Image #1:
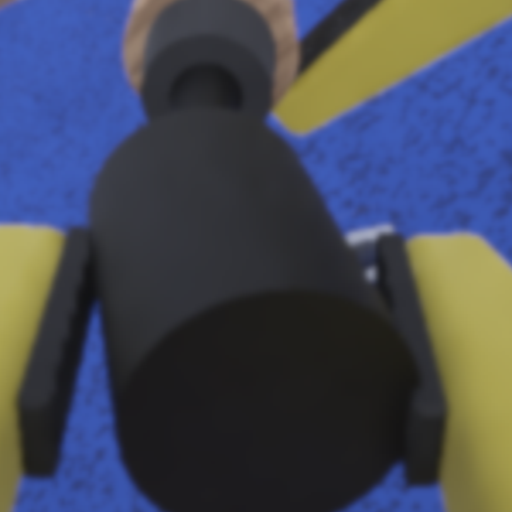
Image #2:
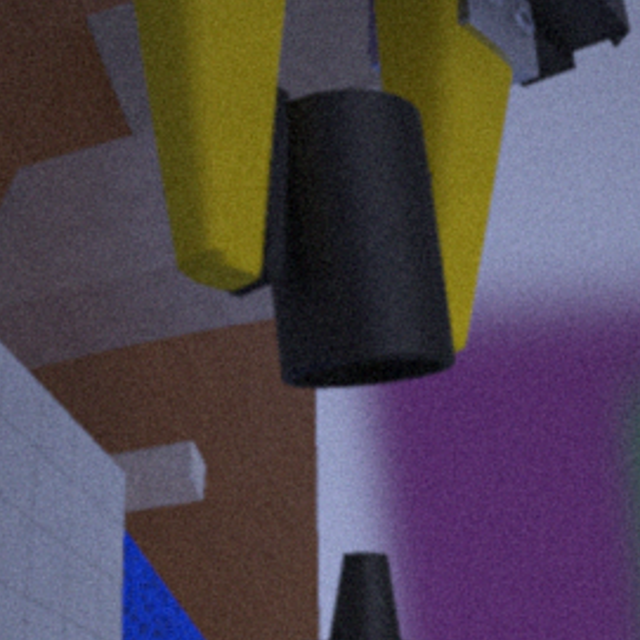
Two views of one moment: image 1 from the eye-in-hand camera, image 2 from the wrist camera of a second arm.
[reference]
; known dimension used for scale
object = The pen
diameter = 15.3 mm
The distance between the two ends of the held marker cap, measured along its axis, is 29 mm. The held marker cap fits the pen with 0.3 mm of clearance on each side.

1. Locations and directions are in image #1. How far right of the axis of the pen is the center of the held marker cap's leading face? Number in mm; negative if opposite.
+0.4
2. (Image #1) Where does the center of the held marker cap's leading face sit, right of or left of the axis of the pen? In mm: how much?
0.4 mm right
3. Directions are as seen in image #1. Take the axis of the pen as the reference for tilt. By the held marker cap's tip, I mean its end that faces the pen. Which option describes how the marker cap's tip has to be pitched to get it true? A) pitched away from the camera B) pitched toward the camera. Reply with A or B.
B
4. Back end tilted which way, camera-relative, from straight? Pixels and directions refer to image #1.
Toward the camera.
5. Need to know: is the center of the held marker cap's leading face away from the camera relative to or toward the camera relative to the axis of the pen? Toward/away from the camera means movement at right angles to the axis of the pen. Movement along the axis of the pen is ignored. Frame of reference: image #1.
Toward
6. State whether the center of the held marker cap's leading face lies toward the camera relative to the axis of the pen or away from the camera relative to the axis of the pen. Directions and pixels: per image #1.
Toward
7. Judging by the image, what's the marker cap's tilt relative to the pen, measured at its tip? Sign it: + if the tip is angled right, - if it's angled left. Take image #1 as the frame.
-10°
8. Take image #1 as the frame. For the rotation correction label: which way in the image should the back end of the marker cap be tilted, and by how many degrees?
Left, 10°
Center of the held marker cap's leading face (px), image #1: (200, 211)
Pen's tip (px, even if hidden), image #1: (203, 131)
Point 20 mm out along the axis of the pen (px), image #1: (194, 225)
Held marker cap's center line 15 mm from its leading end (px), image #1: (231, 303)
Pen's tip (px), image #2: (365, 553)
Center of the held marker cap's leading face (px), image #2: (368, 373)
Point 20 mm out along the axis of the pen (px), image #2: (365, 368)
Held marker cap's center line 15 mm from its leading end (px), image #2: (352, 241)
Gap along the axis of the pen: 19.1 mm
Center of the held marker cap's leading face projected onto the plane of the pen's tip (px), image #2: (368, 553)
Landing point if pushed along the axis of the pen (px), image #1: (208, 122)
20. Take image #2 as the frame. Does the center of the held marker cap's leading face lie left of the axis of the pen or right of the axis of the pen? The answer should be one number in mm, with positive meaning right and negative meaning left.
+0.3
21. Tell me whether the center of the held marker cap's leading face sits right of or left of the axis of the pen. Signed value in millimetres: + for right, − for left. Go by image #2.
+0.3
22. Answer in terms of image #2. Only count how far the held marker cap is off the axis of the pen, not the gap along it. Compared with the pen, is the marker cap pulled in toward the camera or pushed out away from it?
Pulled in
